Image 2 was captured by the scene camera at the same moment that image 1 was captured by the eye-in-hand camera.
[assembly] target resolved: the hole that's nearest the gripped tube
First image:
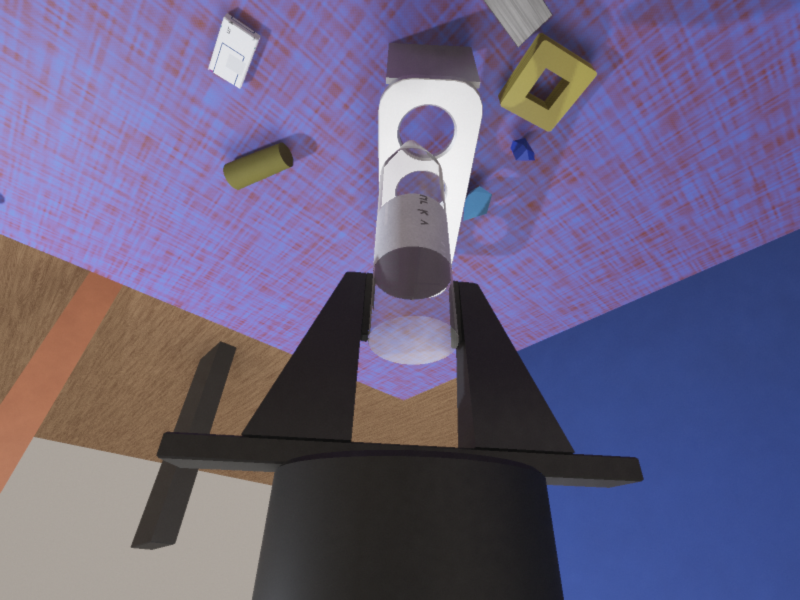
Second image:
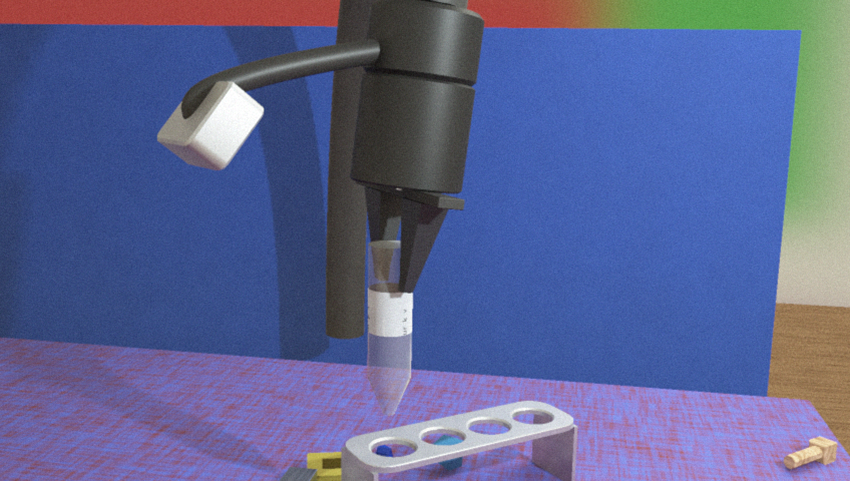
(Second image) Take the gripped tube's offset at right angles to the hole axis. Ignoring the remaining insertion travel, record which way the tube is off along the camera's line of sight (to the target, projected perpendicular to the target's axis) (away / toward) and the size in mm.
Toward, 12.0 mm
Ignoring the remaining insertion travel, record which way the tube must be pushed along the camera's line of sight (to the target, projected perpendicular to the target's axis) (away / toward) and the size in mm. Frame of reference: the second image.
Away, 12.0 mm
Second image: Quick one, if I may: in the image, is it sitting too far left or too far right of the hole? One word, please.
left
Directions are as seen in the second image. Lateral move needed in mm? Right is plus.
3.2 mm
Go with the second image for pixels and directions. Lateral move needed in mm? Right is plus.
3.2 mm
